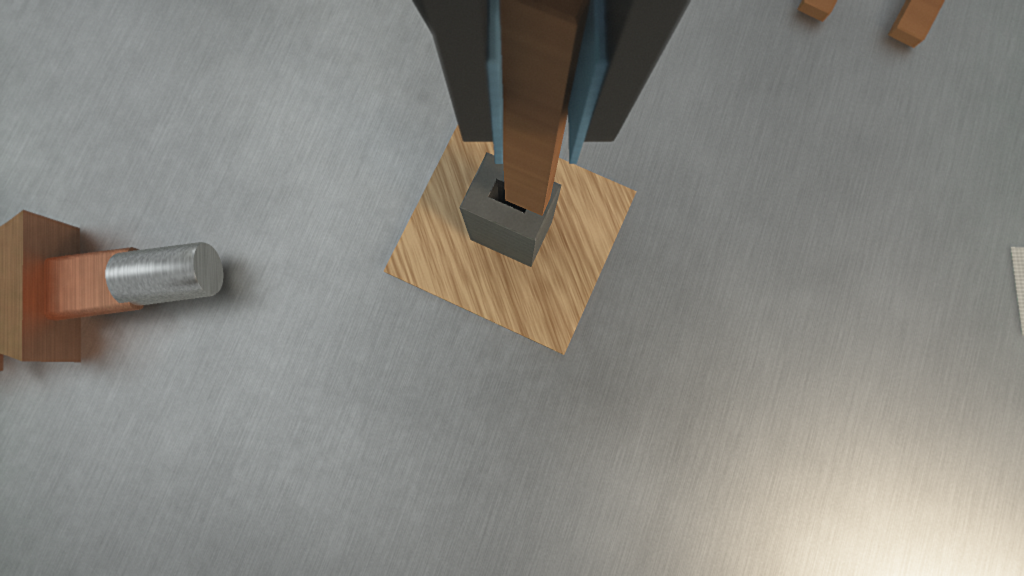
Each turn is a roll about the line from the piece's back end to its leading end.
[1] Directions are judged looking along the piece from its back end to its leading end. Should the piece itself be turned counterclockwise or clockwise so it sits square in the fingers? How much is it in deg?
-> Counterclockwise, 24°
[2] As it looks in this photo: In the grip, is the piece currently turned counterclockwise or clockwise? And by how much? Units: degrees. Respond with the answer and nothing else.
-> Clockwise, 24°
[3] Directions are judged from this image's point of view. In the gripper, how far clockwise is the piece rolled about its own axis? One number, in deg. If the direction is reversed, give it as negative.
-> 24
